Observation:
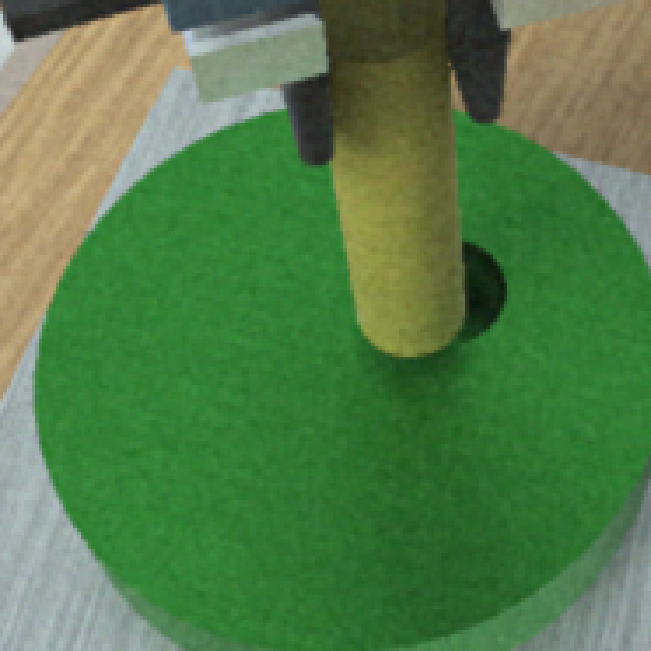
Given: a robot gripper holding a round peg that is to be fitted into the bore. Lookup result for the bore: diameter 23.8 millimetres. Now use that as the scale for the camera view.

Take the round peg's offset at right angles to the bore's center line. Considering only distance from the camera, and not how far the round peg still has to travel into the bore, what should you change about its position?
Move it farther from the camera
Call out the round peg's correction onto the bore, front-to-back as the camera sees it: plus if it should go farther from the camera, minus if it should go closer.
+6.8 mm
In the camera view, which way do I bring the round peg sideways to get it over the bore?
To the right
